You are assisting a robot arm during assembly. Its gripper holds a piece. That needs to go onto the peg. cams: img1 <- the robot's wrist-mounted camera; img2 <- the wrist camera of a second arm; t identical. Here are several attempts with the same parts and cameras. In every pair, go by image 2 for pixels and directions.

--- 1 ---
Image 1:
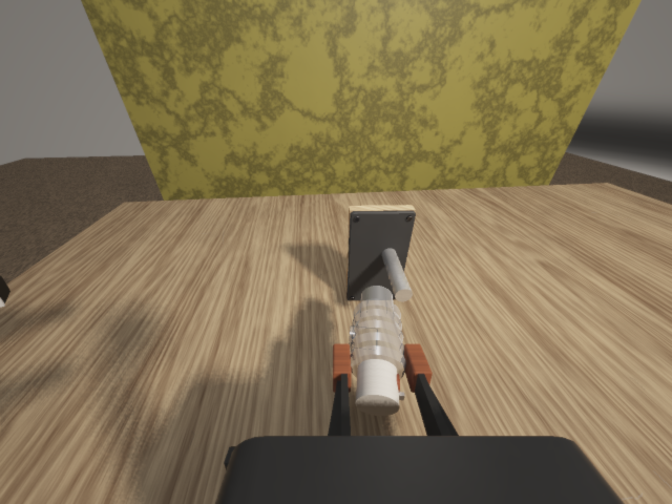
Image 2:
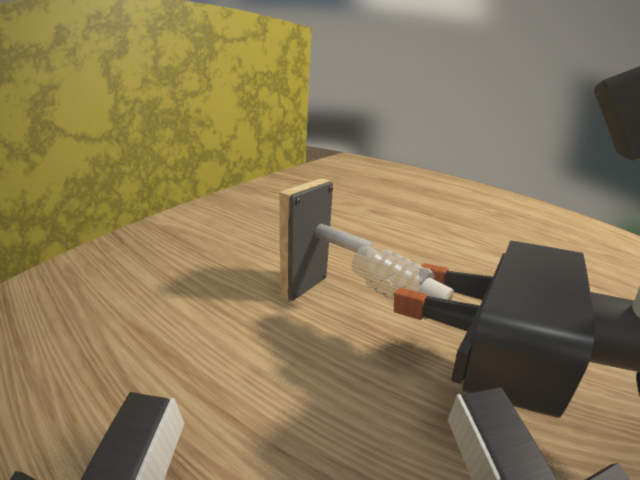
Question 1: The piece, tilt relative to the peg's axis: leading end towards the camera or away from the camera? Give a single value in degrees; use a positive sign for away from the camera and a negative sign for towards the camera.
8

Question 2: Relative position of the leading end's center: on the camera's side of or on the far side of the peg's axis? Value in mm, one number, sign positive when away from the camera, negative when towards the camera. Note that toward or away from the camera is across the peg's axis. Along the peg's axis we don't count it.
-18.9

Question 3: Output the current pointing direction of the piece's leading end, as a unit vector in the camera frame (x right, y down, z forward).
[-0.68, -0.37, 0.63]

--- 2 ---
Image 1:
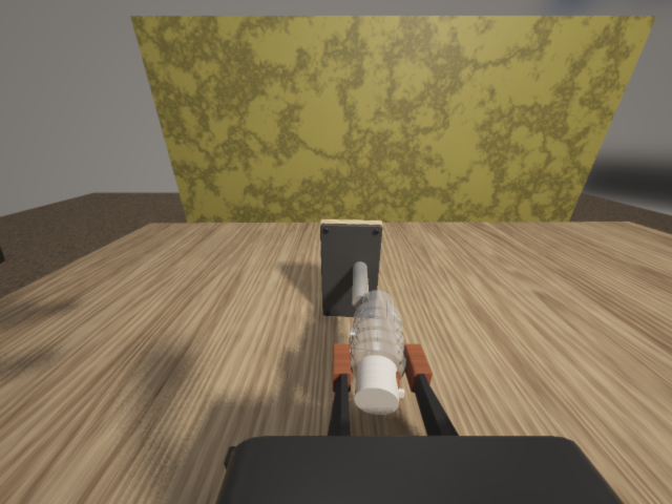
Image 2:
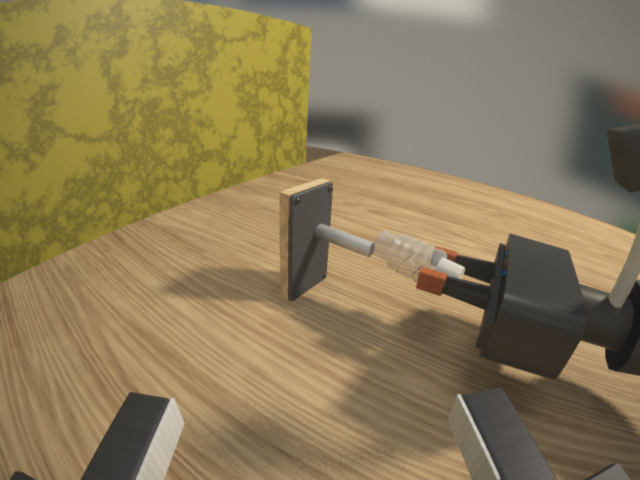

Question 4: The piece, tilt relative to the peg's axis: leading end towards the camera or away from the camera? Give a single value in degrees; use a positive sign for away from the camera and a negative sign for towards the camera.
3

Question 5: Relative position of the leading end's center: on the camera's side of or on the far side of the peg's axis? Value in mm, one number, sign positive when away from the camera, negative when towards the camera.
9.9

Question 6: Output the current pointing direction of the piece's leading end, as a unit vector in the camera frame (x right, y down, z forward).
[-0.74, -0.37, 0.56]

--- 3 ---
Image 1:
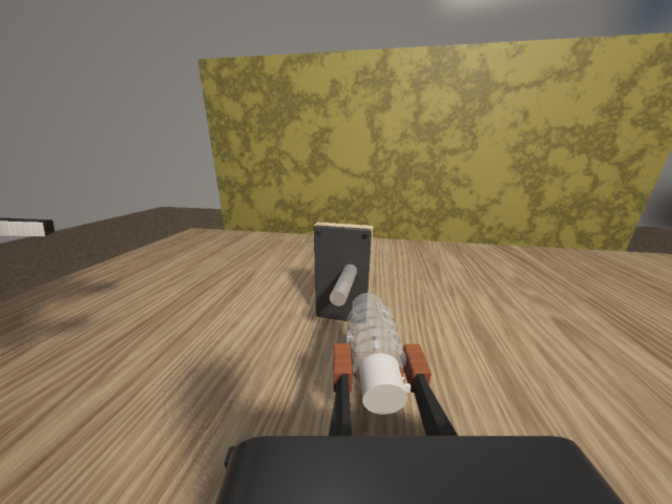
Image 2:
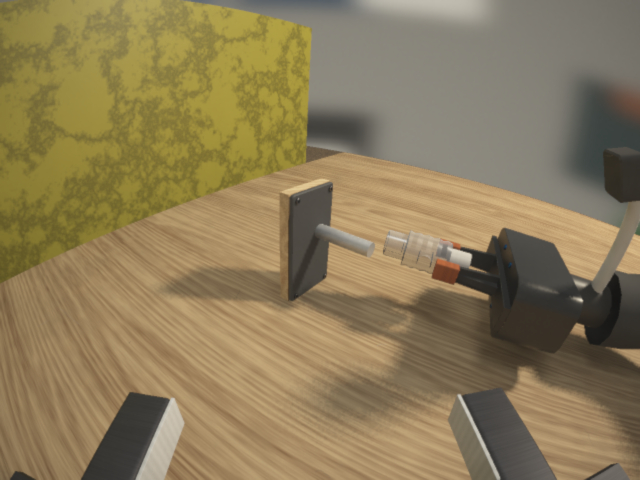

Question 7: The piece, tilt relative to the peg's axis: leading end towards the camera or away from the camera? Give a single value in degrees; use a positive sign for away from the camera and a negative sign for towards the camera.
-13

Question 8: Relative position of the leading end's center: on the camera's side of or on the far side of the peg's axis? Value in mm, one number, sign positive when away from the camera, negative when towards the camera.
21.0

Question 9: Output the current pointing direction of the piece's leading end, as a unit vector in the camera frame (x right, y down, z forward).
[-0.91, -0.27, 0.31]
